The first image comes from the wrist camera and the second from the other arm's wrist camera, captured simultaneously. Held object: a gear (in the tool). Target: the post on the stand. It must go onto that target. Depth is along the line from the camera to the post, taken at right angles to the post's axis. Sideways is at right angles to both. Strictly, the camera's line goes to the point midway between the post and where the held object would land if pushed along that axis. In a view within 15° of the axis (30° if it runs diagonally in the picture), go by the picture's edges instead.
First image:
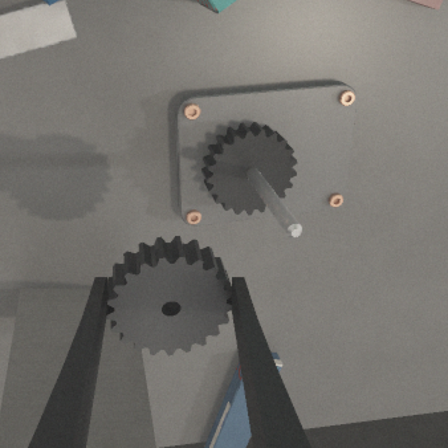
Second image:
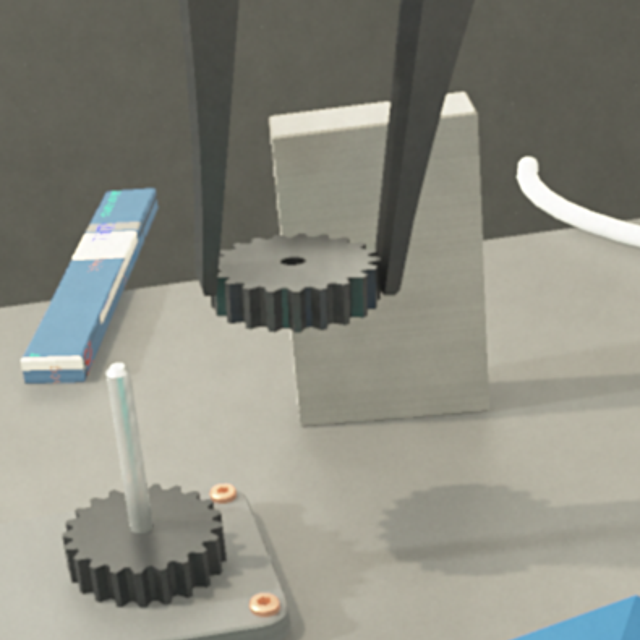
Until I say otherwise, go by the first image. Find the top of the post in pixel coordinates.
(295, 233)
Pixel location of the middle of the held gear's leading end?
(167, 286)
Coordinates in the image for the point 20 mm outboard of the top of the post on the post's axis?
(324, 272)
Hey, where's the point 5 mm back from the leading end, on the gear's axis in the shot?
(169, 297)
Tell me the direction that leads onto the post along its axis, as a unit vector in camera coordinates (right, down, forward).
[-0.17, -0.36, 0.92]
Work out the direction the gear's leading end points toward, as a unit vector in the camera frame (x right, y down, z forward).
[-0.11, -0.41, 0.91]
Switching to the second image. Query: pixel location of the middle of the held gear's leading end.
(294, 300)
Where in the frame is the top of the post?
(117, 366)
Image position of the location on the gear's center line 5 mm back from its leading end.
(293, 280)
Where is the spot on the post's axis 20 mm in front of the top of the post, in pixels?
(105, 284)
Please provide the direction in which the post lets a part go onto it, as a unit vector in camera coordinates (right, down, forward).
[0.18, 0.90, 0.40]
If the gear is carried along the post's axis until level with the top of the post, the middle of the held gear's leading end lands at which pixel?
(295, 313)
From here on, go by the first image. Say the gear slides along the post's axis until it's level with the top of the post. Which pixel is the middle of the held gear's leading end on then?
(165, 279)
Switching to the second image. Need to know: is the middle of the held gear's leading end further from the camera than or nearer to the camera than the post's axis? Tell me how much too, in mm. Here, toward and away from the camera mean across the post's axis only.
16 mm further
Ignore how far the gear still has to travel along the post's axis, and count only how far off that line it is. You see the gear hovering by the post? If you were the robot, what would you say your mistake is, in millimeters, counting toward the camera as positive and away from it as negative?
-16 mm
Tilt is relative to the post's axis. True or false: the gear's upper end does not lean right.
false
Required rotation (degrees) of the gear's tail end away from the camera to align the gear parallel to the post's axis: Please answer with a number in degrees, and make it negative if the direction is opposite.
-3.1
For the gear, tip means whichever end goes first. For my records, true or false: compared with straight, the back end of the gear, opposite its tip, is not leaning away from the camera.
False
